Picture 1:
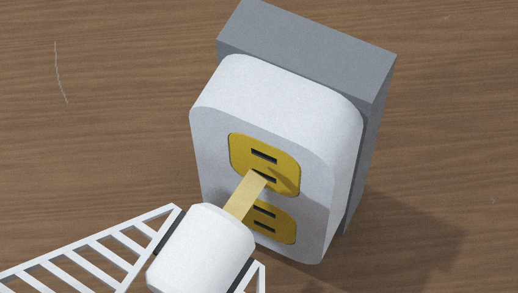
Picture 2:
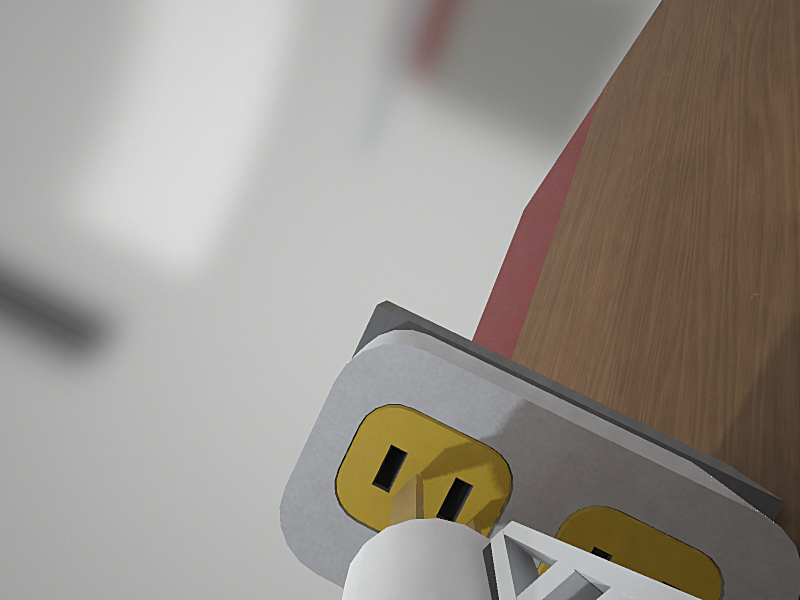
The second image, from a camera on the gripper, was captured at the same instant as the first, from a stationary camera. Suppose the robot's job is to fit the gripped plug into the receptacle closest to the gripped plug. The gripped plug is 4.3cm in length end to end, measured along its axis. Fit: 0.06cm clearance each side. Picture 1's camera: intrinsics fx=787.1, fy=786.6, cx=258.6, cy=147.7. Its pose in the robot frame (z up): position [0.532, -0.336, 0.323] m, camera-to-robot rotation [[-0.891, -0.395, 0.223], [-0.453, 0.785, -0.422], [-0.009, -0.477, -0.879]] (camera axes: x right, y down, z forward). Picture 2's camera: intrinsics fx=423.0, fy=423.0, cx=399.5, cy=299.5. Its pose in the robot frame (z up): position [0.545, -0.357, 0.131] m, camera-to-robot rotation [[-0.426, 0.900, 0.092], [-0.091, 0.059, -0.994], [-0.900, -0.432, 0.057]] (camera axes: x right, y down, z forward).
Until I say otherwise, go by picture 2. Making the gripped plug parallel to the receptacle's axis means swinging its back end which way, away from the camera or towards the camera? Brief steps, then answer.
If it were straight, the gripped plug would be seen about 30° from end-on
It's seen about 37° from end-on
Its back end leans 37 - 30 = 7° away from the camera, so its tip points towards the camera
Final answer: towards
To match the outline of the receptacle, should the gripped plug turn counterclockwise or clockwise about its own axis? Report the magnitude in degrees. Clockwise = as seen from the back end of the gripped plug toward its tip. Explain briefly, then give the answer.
Across its tip, its midline runs from [403, 484] to [466, 534]
Matched to the receptacle, that would run from [397, 493] to [473, 526]
So it's rolled about 16° clockwise
Final answer: counterclockwise, 16 deg
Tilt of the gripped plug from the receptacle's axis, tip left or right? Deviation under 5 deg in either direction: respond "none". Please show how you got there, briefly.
Tip at [435, 509]
10 mm back along its center line: [438, 556]
If it were straight, that would be at [435, 547]
The difference has a component of 3.7 px right
At about 6.91 px/mm, that's 3.7 / 6.91 = 0.5 mm
Its back end leans asin(0.5 / 10) = 3° that way, so its tip points left
Final answer: none
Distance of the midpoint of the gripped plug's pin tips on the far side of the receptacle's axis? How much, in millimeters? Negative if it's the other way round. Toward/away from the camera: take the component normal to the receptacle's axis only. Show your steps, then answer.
Picture 2: tip at [435, 509], receptacle at [422, 485]
Picture 1: tip at [255, 179], receptacle at [264, 166]
Let g be the gap along the axis, d the offset away from picture 2's camera, and s the offset to the right in picture 2
s ≈ 2.5 mm
In picture 2 it looks 3.6 mm out along the axis: 0.46 g + 0.89 d - 0.03 s = 3.6
In picture 1 it looks 4.6 mm out along the axis: 0.91 g + 0.24 d + 0.33 s = 4.6
Solving: g = 3.5 mm, d = 2.3 mm
Final answer: 2.3
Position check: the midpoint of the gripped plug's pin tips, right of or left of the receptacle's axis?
right
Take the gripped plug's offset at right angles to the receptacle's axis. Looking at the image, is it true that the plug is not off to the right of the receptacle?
No
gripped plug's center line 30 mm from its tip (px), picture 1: [198, 263]
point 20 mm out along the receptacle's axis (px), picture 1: [232, 222]
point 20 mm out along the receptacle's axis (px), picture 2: [416, 560]
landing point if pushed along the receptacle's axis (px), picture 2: [435, 498]
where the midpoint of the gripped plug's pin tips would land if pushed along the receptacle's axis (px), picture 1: [260, 169]
